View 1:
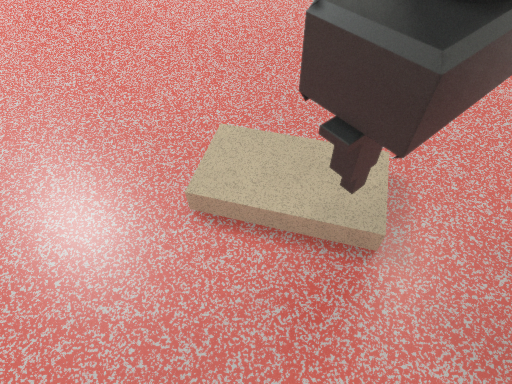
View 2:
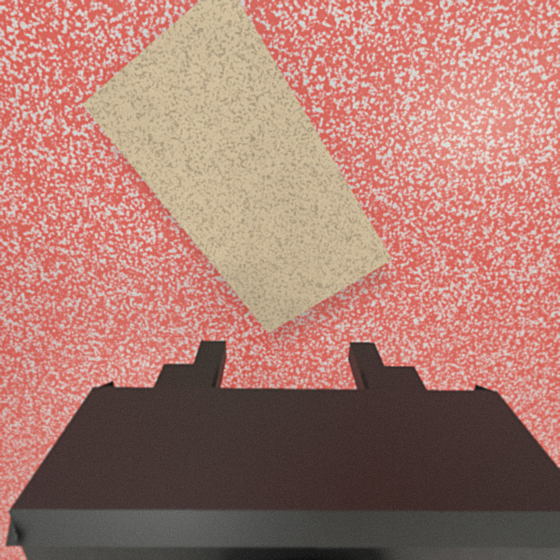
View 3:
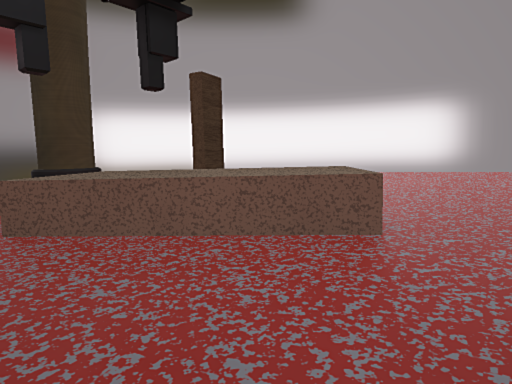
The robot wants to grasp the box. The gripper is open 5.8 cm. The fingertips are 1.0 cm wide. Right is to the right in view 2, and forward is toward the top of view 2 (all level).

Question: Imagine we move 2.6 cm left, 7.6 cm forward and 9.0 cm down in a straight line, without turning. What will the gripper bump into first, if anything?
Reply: The box
